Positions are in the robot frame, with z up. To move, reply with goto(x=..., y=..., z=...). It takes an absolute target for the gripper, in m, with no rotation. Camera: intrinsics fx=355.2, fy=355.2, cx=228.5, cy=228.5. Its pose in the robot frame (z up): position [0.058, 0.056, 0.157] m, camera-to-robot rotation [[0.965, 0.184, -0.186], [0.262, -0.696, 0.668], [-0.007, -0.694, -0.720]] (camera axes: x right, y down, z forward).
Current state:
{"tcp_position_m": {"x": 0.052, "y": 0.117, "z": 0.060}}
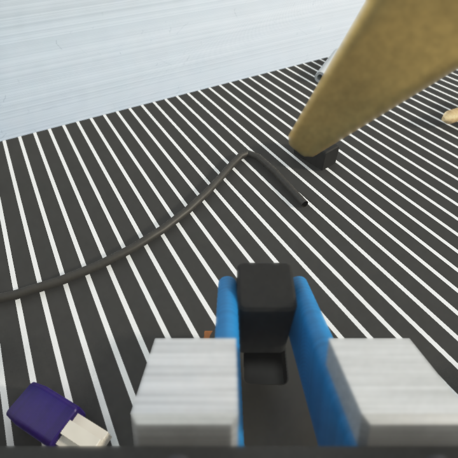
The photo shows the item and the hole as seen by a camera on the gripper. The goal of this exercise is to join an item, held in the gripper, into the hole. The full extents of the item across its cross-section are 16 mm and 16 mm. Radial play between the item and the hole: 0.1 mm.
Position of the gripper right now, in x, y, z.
{"x": 0.052, "y": 0.117, "z": 0.060}
